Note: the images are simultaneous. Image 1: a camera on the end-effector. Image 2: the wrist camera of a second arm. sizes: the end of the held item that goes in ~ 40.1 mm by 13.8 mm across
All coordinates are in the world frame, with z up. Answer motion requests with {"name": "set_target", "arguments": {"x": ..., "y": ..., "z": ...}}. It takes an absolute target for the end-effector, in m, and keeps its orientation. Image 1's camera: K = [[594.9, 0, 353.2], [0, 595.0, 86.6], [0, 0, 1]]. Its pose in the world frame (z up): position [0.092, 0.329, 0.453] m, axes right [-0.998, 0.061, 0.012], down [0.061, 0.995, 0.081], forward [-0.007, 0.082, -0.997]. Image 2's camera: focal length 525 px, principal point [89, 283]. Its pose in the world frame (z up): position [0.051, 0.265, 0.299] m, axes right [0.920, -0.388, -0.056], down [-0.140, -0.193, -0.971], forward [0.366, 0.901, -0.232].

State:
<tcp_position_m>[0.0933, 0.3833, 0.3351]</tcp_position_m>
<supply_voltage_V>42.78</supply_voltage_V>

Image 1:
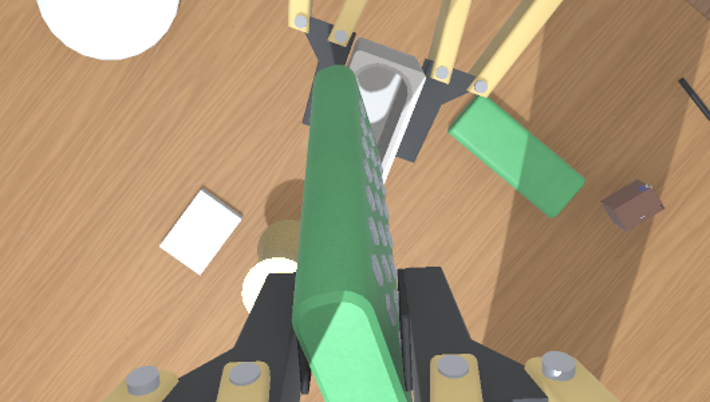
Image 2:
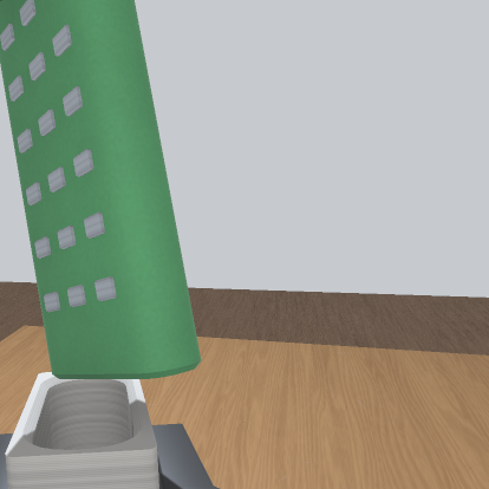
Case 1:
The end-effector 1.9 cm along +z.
{"name": "set_target", "arguments": {"x": 0.0933, "y": 0.3833, "z": 0.3541}}
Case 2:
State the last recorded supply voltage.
42.78 V
